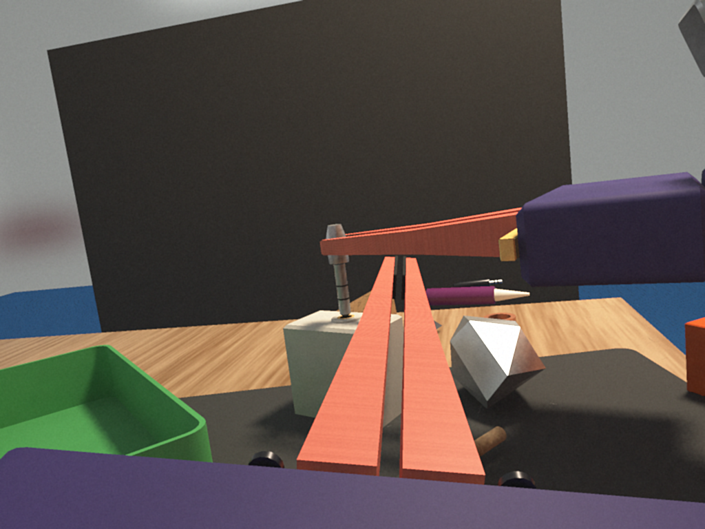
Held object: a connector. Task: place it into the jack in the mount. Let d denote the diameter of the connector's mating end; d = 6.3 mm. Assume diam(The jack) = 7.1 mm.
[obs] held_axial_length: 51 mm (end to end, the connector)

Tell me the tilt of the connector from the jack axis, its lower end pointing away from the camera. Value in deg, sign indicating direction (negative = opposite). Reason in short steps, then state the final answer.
If it were straight, the connector would be seen about 76° from end-on
It's seen about 76° from end-on
Its top leans 76 - 76 = 0°
So: 0

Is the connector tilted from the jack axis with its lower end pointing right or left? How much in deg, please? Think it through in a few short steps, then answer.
Lower end at (345, 314)
50 mm back along its center line: (334, 226)
If it were straight, that would be at (334, 226)
The difference has a component of 0.0 px right
At about 1.82 px/mm, that's 0.0 / 1.82 = 0.0 mm
Its top leans asin(0.0 / 50) = 0° that way
So: 0°

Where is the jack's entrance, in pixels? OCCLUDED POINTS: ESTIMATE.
(345, 316)

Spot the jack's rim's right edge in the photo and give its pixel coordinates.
(352, 315)

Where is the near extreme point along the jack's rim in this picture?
(346, 318)

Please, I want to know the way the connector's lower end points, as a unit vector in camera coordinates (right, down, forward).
[0.12, 0.98, 0.15]

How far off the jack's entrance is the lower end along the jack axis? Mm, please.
1.2 mm

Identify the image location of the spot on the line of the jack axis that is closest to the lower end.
(345, 314)
